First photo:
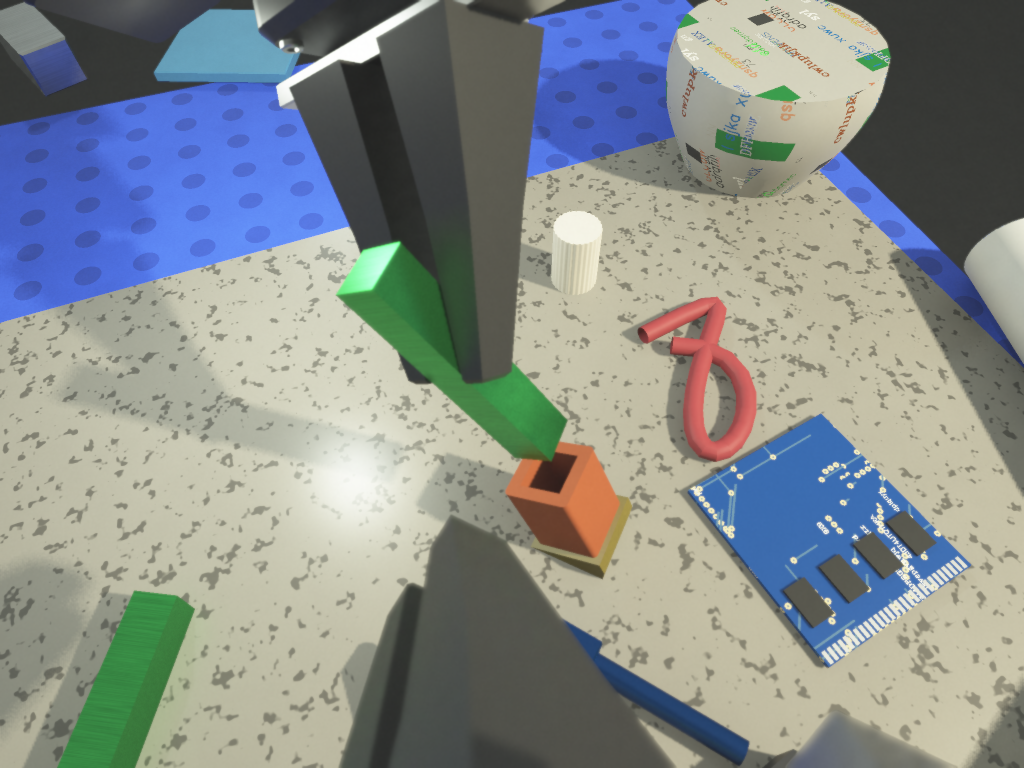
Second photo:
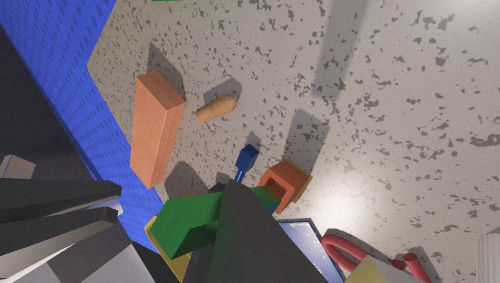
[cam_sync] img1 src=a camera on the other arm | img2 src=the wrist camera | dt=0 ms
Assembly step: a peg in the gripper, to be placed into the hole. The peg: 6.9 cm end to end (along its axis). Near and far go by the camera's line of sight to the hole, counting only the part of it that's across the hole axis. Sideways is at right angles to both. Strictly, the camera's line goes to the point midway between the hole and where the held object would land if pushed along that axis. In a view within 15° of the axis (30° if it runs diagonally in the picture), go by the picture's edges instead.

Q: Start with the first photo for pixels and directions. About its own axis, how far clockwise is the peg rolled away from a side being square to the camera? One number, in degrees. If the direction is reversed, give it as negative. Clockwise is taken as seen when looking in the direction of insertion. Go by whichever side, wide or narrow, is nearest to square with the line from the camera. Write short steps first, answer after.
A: Across its leading end, its midline runs from (532, 459) to (549, 419)
Square to the camera, that would run from (524, 456) to (557, 422)
So it's rolled about 30° anticlockwise
Answer: -30
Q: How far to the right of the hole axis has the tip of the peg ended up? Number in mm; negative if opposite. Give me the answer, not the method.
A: +2.5
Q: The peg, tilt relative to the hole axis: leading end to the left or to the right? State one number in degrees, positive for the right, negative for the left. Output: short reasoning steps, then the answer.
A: Leading end at (541, 439)
50 mm back along its center line: (425, 325)
If it were straight, that would be at (463, 304)
The difference has a component of 44.4 px to the left
At about 4.42 px/mm, that's 44.4 / 4.42 = 10.0 mm
Its tail end leans asin(10.0 / 50) = 12° that way, so its leading end points to the right
Answer: +12
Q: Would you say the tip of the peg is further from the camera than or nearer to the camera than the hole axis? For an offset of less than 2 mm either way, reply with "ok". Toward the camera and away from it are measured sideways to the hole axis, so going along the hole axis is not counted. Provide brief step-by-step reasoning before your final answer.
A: The first photo: leading end at (541, 439), hole at (549, 470)
The second photo: leading end at (266, 201), hole at (273, 191)
Let g be the gap along the axis, d the offset away from the first photo's camera, and s the offset to the right in the first photo
s ≈ 2.5 mm
In the first photo it looks 8.3 mm out along the axis: 0.66 g + 0.75 d - 0.01 s = 8.3
In the second photo it looks 6.1 mm out along the axis: 0.5 g - 0.8 d + 0.32 s = 6.1
Solving: g = 11.8 mm, d = 0.7 mm
Answer: ok
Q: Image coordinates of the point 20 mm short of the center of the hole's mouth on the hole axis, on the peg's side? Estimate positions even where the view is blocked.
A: (523, 426)
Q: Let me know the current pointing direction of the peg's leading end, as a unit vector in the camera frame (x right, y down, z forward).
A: [0.55, 0.57, 0.61]
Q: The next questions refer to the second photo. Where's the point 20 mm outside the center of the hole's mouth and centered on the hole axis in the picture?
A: (257, 202)
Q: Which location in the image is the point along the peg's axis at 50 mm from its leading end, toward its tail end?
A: (208, 218)
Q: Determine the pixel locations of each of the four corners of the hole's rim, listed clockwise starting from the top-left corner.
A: (269, 176), (287, 190), (276, 206), (259, 192)
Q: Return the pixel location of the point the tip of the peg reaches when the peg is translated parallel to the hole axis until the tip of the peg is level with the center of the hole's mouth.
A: (275, 195)
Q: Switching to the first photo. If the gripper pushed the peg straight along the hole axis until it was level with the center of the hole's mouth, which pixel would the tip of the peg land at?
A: (555, 464)
